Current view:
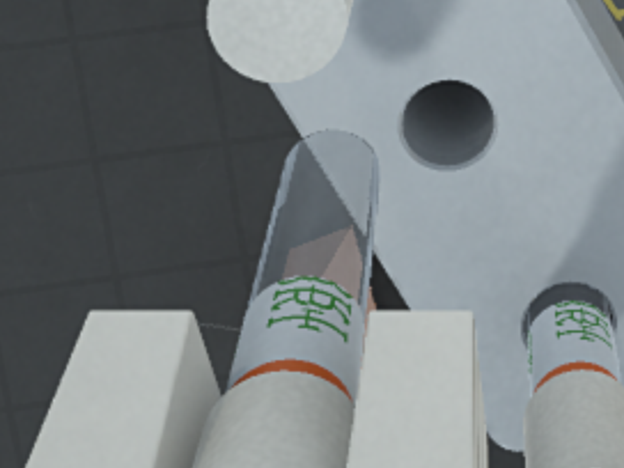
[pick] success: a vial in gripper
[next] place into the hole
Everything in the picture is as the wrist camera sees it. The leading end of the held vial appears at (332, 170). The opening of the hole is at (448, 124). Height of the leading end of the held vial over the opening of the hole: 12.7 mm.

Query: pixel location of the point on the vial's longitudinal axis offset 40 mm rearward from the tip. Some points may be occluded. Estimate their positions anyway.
(286, 428)
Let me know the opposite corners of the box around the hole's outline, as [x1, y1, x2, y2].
[402, 81, 494, 167]
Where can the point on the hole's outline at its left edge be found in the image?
(402, 120)
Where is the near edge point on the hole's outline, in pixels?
(453, 81)
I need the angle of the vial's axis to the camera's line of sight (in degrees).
27°
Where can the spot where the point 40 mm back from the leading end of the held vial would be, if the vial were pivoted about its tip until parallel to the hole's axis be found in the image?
(279, 431)
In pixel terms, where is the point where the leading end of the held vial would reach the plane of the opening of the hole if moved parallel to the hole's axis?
(344, 115)
